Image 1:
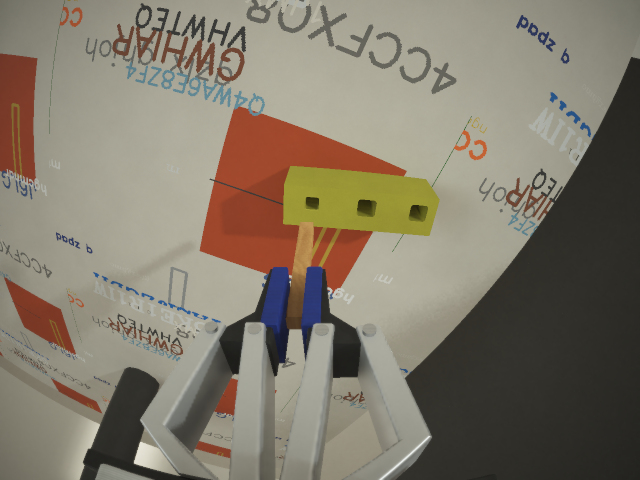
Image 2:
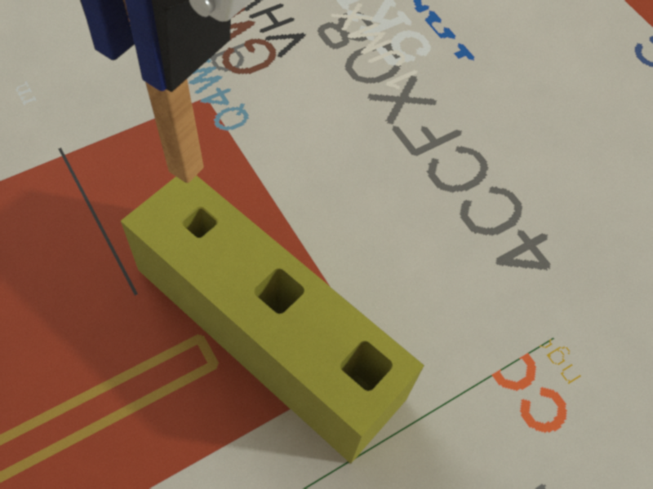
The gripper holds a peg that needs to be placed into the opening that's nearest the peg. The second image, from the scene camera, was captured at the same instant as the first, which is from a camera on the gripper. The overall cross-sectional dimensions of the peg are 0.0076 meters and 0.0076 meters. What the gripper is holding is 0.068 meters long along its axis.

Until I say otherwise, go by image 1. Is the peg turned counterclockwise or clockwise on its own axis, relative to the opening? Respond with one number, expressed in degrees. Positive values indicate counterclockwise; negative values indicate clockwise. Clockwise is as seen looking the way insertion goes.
+6
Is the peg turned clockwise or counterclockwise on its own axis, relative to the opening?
counterclockwise
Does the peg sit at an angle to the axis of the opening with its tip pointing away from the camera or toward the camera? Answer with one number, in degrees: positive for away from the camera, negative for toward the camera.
-1
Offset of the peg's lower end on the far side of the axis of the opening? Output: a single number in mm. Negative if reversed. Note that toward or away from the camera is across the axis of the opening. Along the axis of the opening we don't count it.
+0.4
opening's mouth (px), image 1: (312, 203)
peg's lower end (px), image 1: (306, 227)
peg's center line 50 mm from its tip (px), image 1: (299, 290)
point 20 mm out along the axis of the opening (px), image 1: (310, 219)
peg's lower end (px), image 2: (186, 168)
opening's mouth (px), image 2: (199, 222)
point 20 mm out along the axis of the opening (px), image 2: (193, 188)
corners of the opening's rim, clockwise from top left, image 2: (180, 222), (199, 206), (218, 222), (198, 239)
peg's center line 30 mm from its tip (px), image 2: (171, 101)
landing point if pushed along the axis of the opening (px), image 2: (195, 220)
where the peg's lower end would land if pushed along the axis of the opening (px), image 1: (309, 204)
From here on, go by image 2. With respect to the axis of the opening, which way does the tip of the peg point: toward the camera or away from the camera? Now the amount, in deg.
away, 1 degree
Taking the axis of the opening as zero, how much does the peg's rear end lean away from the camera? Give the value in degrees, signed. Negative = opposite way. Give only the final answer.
-1
